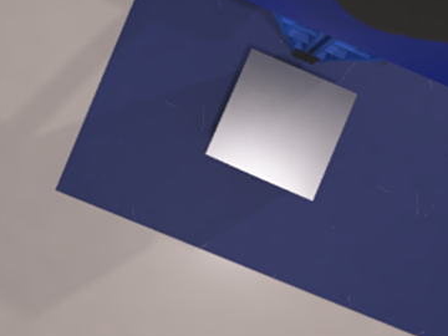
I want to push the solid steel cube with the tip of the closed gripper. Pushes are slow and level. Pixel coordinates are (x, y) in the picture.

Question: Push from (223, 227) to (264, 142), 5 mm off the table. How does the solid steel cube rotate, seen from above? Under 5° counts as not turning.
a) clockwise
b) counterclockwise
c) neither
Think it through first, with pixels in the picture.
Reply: In the picture, it goes mostly up.
The center of mass is at (276, 124).
The push's line passes through the center of mass.
Pushing up, through the center of mass, slides it with almost no turn.
Answer: c
